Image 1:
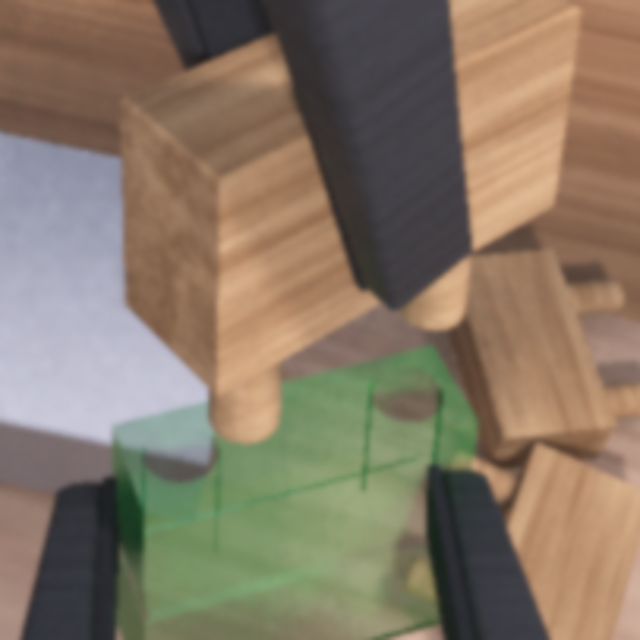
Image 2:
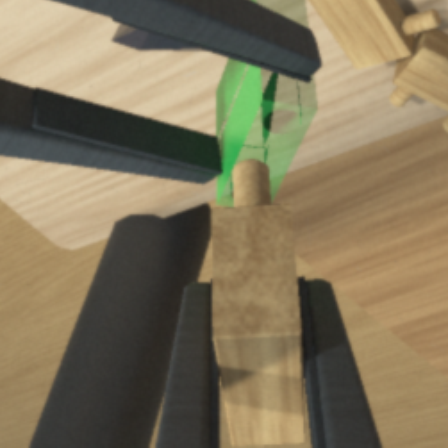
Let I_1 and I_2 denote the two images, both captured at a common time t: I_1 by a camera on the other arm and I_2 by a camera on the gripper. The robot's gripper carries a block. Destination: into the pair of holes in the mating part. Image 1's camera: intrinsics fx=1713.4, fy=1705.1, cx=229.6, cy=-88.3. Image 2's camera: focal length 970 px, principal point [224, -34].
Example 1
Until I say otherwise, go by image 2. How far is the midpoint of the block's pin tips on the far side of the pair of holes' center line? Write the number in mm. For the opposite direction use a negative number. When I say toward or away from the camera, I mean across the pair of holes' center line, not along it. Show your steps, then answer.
Image 2: leading end at [254, 204], pair of holes at [264, 159]
Image 1: leading end at [340, 363], pair of holes at [295, 422]
Let g be the gap along the axis, d the offset away from image 2's camera, and s the offset to the right in image 2
s ≈ -2.4 mm
In image 2 it looks 8.1 mm out along the axis: 0.8 g + 0.59 d = 8.1
In image 1 it looks 3.9 mm across the axis (right is positive): 0.76 d - 0.65 s = 3.9
Solving: g = 7.9 mm, d = 3.1 mm
Answer: 3.1
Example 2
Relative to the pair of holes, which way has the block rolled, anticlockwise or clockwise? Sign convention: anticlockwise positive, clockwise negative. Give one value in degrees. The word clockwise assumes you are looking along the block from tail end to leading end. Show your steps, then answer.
Across its leading end, its midline runs from [237, 205] to [271, 203]
Matched to the pair of holes, that would run from [238, 202] to [270, 206]
So it's rolled about 19° anticlockwise
Answer: 19
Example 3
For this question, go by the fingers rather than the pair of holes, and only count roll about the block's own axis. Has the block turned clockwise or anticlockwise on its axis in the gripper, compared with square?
Anticlockwise
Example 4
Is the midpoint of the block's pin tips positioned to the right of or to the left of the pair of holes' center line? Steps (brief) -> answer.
Leading end at [254, 204], pair of holes at [264, 159]
Gap along the axis ≈ 7.8 mm
Pushed straight in, it lands at [252, 169]
Its miss has a component of 12.6 px to the left
Scale that way ≈ 5.26 px/mm
Offset = 12.6 / 5.26 = 2.4 mm
Answer: Left
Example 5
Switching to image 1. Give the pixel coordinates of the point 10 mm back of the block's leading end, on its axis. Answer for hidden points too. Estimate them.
[346, 282]
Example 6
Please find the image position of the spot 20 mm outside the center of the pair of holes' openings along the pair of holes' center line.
[302, 262]
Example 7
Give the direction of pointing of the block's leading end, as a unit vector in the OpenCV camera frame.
[-0.01, 0.86, 0.51]
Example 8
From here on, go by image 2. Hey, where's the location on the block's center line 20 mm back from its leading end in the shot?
[259, 305]
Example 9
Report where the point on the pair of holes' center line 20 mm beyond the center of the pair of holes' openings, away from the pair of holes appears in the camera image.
[270, 253]
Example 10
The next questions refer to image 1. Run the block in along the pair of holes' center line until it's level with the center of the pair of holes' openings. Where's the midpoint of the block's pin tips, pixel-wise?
[336, 423]
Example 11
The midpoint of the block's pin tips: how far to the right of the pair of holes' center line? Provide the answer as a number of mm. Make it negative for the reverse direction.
3.9
